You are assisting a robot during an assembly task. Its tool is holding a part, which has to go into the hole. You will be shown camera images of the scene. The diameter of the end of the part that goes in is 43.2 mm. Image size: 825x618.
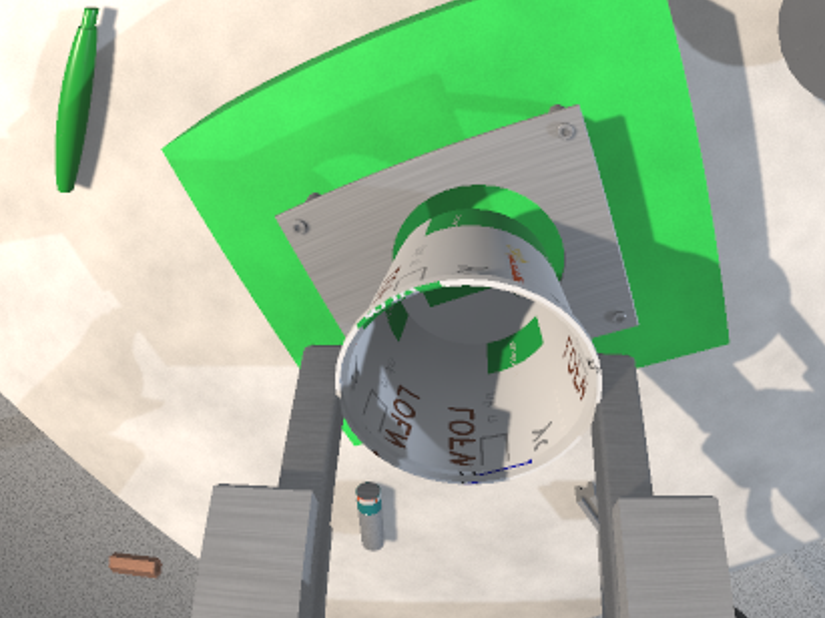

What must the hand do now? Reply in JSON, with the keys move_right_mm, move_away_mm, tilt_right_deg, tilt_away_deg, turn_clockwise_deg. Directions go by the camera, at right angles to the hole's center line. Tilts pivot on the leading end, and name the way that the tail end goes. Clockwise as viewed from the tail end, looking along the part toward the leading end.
{"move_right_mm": 1.5, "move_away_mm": 0.2, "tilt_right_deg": 0, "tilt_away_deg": 0, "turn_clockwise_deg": 0}
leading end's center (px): (472, 281)
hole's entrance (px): (478, 265)
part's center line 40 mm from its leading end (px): (468, 372)
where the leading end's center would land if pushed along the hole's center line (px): (473, 264)
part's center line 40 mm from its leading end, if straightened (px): (468, 372)
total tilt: 0°
